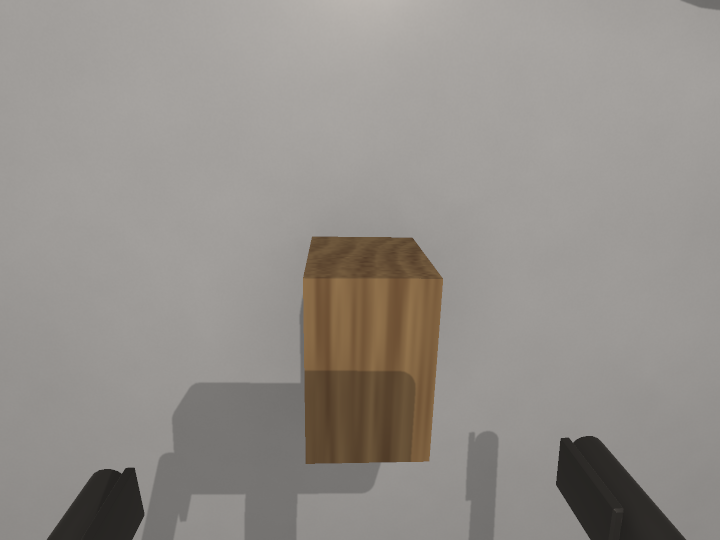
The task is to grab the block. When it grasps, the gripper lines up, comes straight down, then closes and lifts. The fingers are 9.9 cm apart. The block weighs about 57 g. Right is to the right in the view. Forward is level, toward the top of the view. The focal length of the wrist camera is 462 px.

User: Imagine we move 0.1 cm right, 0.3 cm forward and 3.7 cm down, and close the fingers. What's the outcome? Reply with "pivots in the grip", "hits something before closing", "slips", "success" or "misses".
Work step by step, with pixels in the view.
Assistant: Open fingertips: (190, 395) and (507, 375)
Their height above the table: 3.1 cm
Way in: clear.
The fingers overlap it by 1.7 cm from their tips.
Width at the pads: 3.6 cm
Once gripped, the pads press on it about 5° from head-on.
Weight: about 57 g
Center of mass: (364, 338), 1.2 cm horizontally from the middle of where it's gripped
The pads can hold that.
Answer: success

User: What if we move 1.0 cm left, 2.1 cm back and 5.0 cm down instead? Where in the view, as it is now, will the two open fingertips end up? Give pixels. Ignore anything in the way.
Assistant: (176, 433) and (457, 415)

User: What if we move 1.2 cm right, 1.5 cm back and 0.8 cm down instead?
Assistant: (207, 514) and (580, 487)

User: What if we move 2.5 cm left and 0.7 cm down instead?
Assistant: (44, 474) and (446, 446)
